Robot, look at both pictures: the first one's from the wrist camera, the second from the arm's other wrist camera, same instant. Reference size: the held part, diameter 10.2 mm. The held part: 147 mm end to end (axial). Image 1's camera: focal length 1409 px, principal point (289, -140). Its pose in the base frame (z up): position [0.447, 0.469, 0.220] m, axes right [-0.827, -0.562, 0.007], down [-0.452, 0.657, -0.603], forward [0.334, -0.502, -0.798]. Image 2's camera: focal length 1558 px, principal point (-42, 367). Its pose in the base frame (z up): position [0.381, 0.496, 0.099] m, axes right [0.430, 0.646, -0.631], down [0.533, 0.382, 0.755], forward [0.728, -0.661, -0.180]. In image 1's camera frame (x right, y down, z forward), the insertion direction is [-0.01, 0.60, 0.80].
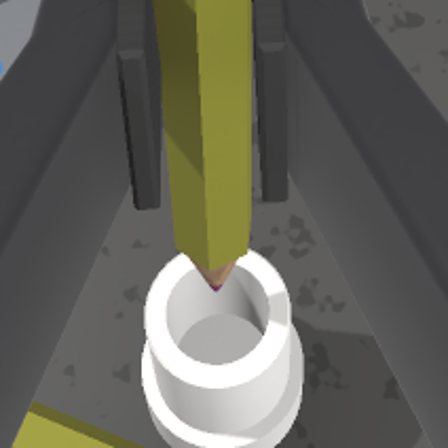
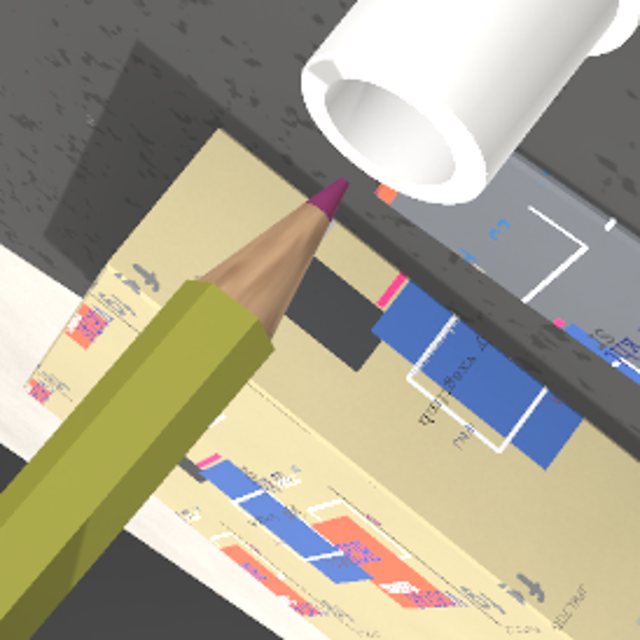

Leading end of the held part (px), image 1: (216, 287)
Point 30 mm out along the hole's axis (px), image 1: (209, 223)
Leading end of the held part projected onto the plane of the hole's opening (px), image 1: (217, 303)

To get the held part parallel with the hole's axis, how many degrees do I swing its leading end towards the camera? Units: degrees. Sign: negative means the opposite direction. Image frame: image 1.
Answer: -3.1

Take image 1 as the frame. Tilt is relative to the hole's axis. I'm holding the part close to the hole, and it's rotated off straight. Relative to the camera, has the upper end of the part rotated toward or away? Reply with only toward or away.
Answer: away
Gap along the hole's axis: 5.8 mm
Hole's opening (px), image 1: (217, 312)
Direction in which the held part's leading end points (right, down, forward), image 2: [0.66, -0.74, 0.13]

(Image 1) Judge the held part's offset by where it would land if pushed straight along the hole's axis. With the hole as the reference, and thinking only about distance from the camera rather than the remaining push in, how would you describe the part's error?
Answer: Further from the camera than the target

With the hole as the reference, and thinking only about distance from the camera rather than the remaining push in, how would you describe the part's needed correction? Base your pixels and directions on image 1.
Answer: Closer to the camera
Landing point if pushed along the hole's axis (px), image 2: (381, 135)
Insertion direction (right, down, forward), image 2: [0.63, -0.75, 0.18]
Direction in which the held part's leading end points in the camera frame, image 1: [-0.02, 0.65, 0.76]
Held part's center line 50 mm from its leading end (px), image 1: (207, 88)
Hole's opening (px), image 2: (388, 133)
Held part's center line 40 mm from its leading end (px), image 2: (63, 509)
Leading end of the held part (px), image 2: (344, 181)
